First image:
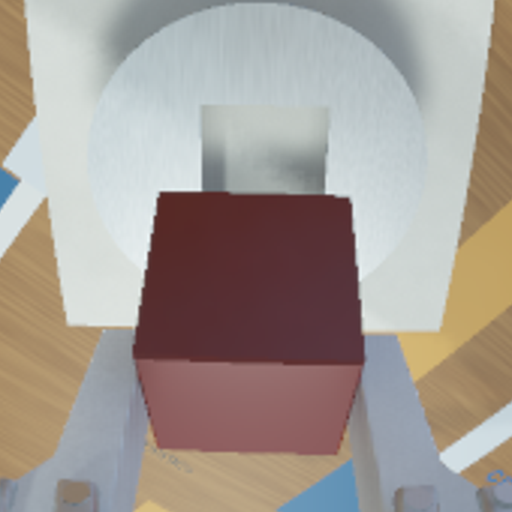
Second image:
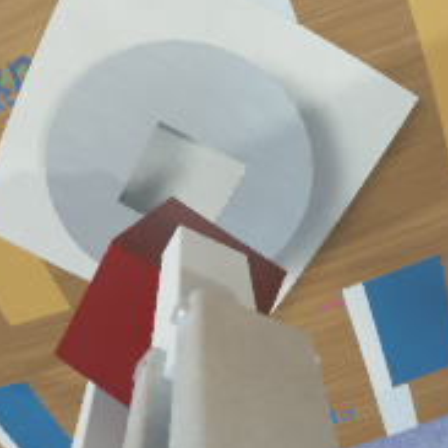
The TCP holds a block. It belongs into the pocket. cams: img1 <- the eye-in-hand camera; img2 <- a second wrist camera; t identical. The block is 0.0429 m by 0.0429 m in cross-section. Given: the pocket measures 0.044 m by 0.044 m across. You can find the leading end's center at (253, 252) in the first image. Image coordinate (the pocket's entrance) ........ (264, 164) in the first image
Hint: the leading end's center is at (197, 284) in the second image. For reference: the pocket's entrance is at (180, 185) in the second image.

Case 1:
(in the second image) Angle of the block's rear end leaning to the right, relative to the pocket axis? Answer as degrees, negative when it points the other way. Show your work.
Leading end at (197, 284)
30 mm back along its center line: (165, 325)
If it were straight, that would be at (193, 343)
The difference has a component of 30.3 px to the left
At about 3.58 px/mm, that's 30.3 / 3.58 = 8.5 mm
Its rear end leans asin(8.5 / 30) = 16° that way, so its leading end points to the right
Answer: -16
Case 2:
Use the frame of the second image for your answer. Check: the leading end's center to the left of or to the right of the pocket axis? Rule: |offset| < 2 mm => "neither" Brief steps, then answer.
Leading end at (197, 284), pocket at (180, 185)
Gap along the axis ≈ 76.0 mm
Pushed straight in, it lands at (204, 188)
Its miss has a component of 23.7 px to the right
Scale that way ≈ 2.23 px/mm
Offset = 23.7 / 2.23 = 10.6 mm
Answer: right
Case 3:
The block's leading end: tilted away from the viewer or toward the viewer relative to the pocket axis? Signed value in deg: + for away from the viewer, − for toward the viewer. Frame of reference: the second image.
8
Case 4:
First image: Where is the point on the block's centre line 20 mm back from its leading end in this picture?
(251, 319)
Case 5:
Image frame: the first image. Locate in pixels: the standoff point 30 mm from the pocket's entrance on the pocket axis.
(265, 203)
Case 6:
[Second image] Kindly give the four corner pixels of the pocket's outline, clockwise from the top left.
(158, 121), (248, 166), (201, 243), (116, 202)
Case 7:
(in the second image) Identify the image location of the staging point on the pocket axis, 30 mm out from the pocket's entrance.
(175, 215)
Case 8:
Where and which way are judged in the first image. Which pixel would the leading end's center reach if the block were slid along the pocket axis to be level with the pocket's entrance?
(254, 137)
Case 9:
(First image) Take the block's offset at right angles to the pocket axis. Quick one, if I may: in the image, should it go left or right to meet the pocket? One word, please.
right
